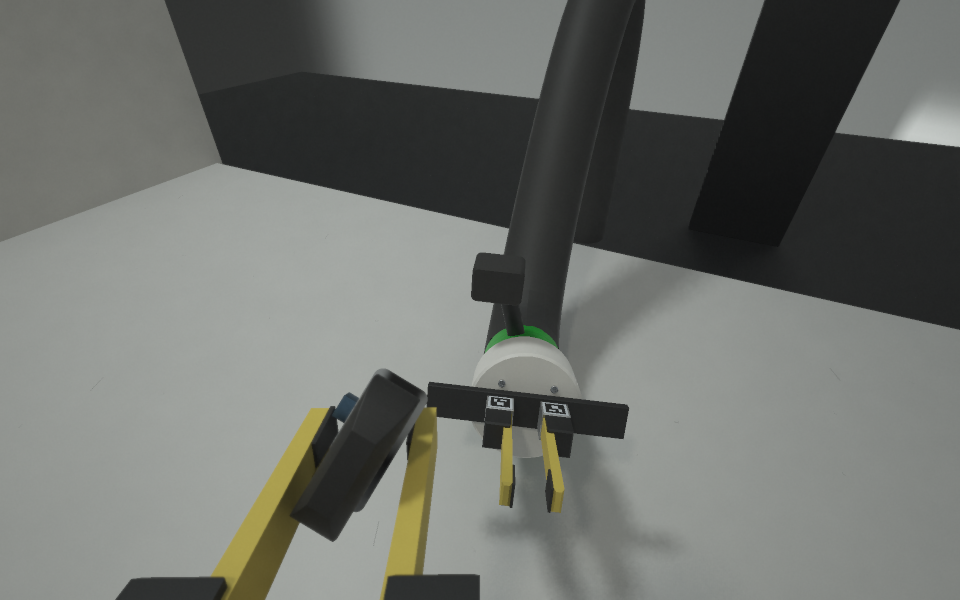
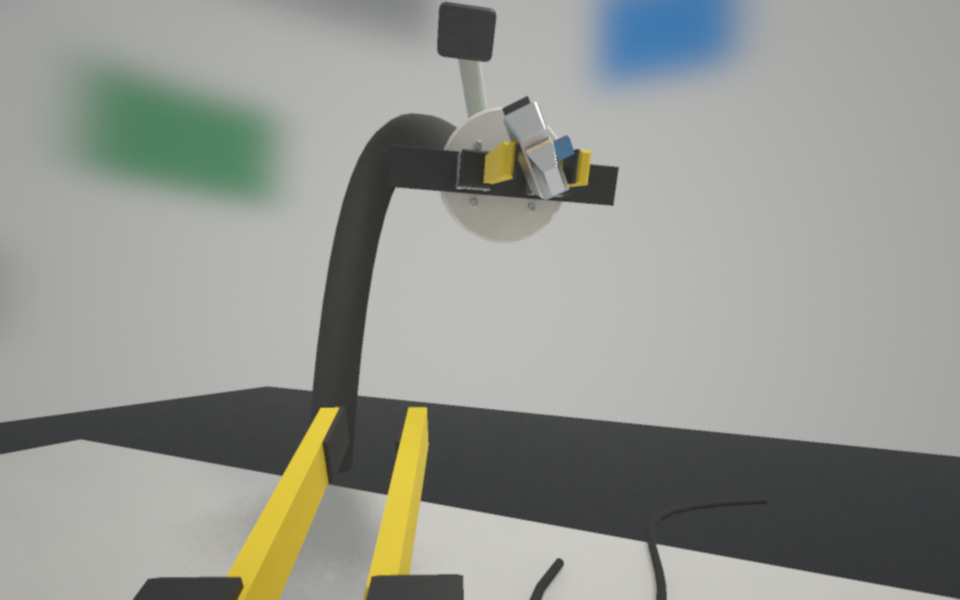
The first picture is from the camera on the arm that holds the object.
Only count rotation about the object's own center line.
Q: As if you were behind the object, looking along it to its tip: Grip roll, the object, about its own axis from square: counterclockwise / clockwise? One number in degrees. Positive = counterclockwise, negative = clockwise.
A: -31.0

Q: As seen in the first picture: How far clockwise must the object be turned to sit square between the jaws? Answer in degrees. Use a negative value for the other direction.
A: -31.0

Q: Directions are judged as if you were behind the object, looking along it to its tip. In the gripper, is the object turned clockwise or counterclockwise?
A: Clockwise

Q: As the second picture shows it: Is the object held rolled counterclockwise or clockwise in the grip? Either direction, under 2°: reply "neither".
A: Counterclockwise
